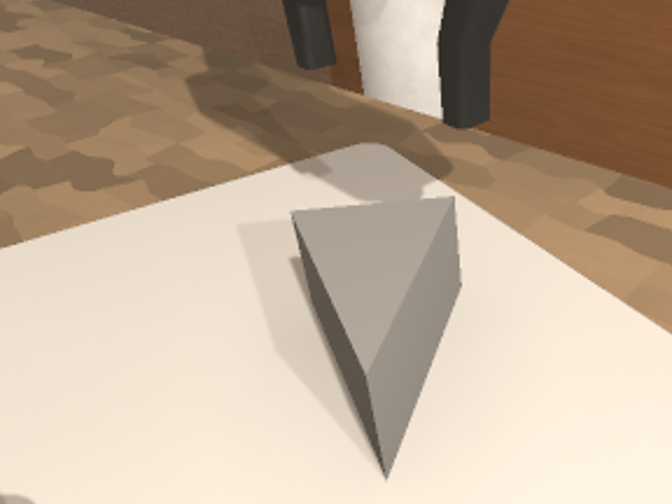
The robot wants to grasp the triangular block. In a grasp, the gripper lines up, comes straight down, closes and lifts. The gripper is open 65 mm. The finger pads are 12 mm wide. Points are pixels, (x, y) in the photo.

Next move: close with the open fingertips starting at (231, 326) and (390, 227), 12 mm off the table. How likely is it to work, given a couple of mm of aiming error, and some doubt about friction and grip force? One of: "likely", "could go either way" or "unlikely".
could go either way
